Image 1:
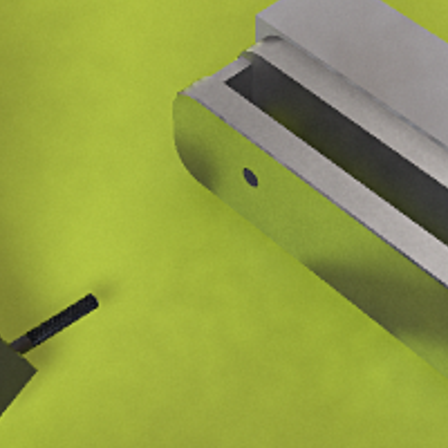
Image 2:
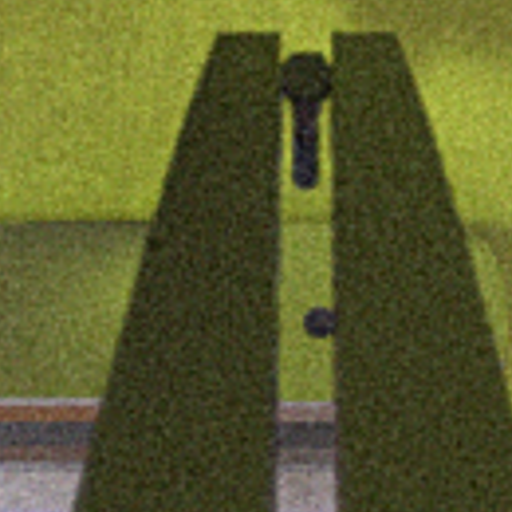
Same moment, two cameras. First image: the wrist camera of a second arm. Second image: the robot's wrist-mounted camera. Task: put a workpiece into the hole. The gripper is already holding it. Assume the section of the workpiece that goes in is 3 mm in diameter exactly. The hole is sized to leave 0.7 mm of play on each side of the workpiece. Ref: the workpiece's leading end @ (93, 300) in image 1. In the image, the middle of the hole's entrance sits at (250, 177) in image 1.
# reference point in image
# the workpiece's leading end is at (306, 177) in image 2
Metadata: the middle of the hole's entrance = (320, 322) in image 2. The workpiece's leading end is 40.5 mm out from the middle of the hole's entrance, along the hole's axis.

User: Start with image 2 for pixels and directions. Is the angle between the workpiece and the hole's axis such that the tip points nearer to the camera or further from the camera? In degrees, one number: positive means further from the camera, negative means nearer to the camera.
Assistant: +6

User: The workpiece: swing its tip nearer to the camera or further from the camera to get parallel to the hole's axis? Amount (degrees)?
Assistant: 6 degrees nearer

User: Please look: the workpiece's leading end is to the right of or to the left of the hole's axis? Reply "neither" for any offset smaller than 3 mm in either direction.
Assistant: neither

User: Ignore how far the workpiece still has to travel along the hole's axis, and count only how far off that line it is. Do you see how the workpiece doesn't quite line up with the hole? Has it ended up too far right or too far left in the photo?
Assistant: It's ended up too far left.
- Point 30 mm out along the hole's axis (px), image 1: (130, 261)
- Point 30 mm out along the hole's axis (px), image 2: (326, 220)
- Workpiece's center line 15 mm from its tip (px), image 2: (306, 124)
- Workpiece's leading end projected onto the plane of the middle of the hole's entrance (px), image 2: (301, 322)
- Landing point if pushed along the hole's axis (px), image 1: (259, 184)

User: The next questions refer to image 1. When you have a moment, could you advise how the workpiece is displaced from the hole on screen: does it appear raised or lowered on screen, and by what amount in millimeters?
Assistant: Lowered, 2.0 mm

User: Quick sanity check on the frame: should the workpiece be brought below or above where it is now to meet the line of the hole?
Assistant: Above
